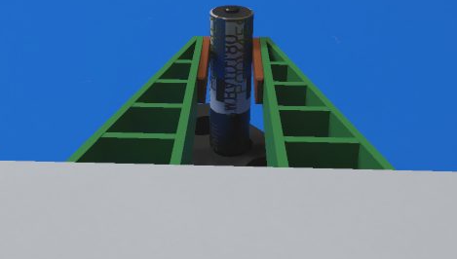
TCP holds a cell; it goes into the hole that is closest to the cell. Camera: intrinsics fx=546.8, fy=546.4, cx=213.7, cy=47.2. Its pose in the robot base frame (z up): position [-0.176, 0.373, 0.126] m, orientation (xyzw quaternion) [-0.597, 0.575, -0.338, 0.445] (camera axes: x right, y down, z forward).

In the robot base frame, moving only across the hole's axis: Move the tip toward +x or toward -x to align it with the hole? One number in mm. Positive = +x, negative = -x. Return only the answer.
0
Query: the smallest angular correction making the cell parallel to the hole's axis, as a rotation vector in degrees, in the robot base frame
[-6, -1, 0]
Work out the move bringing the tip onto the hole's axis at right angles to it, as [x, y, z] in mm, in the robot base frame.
[0.1, -1.2, 0.0]
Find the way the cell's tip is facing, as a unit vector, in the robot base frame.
[-0.01, 0.11, -0.99]
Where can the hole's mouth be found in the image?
(232, 145)
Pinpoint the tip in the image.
(229, 143)
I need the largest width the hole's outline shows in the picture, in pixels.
41 px
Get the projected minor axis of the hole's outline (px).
22 px
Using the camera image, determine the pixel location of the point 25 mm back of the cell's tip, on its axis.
(230, 80)
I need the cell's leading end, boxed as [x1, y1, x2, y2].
[209, 133, 249, 154]
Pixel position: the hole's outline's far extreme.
(231, 134)
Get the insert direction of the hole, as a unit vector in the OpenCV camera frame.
[0.11, 0.92, 0.37]
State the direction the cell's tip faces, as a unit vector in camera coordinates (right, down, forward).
[0.00, 0.93, 0.38]
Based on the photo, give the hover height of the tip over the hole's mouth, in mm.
1 mm
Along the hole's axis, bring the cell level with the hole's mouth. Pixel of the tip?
(229, 145)
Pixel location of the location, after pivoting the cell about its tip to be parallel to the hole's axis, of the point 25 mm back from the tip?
(222, 81)
